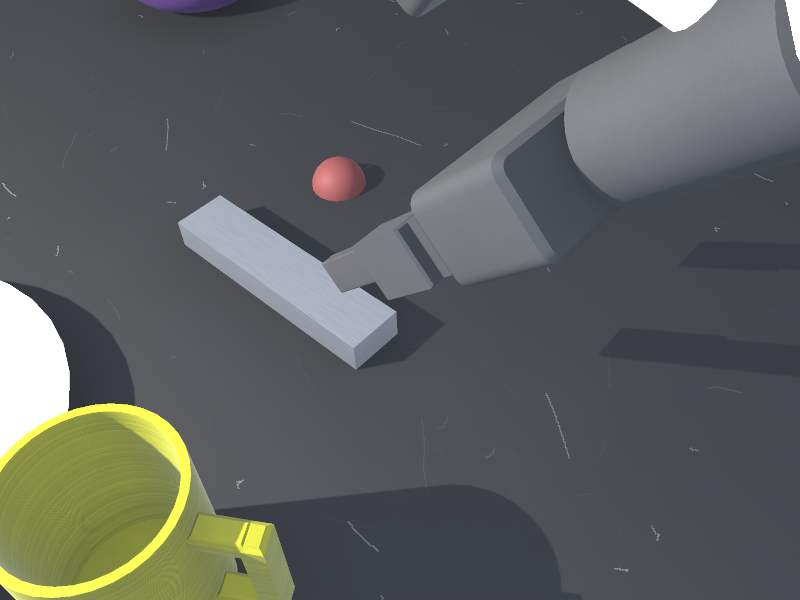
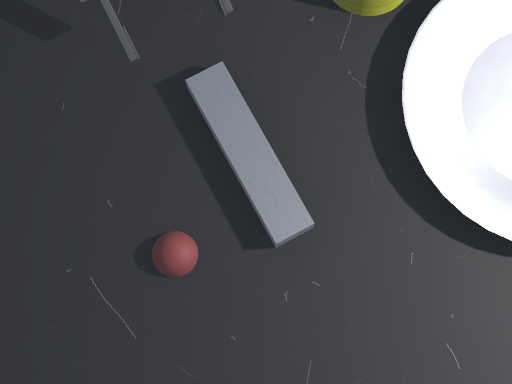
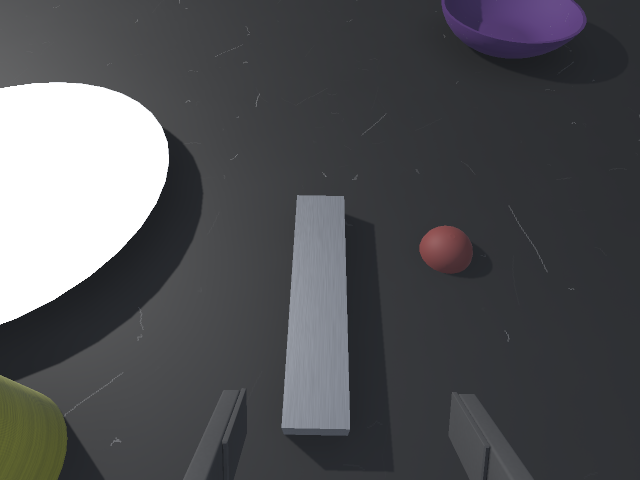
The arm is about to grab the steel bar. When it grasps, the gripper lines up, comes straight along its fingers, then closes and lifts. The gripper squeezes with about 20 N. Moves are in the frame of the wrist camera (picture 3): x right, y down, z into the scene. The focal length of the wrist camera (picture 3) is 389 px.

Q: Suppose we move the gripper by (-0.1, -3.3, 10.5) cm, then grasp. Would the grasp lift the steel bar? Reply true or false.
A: true

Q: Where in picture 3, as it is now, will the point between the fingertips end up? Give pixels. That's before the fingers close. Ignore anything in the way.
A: (333, 277)

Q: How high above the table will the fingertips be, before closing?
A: 1.7 cm

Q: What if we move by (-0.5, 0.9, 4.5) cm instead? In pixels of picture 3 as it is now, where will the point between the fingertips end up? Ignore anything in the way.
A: (329, 386)

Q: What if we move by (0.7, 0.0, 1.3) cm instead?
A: (365, 395)

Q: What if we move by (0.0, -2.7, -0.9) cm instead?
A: (350, 334)
